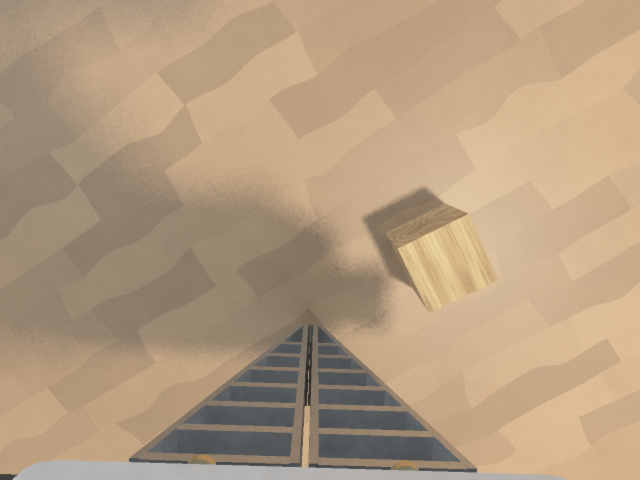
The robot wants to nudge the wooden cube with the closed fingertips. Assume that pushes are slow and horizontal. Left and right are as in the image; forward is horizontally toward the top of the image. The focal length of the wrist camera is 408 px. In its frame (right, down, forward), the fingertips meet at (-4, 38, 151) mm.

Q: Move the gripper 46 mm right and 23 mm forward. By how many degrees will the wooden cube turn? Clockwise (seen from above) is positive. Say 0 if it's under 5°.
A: -52

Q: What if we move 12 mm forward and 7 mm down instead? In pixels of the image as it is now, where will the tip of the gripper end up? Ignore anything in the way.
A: (310, 304)
